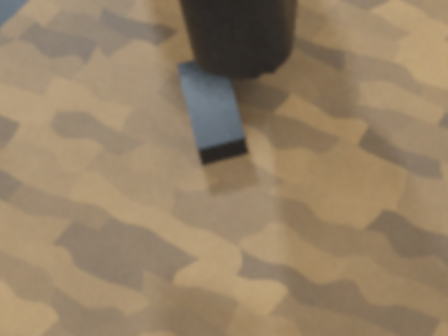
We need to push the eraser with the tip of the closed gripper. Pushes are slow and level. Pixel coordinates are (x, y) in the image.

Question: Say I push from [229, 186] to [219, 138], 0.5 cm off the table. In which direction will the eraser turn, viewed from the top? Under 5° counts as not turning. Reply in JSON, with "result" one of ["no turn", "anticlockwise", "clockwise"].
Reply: {"result": "no turn"}
